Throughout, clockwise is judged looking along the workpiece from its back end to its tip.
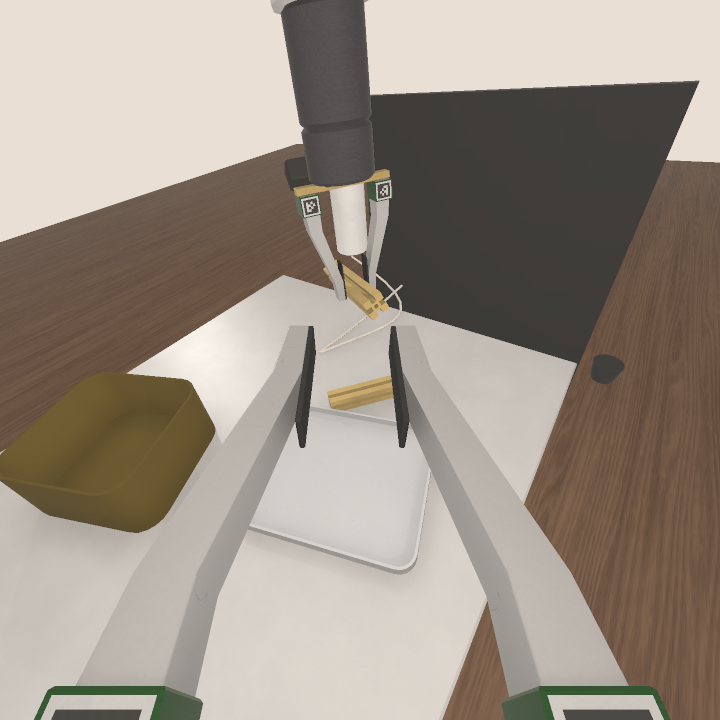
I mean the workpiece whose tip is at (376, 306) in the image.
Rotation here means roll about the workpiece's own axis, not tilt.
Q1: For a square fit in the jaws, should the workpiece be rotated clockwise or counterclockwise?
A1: Counterclockwise
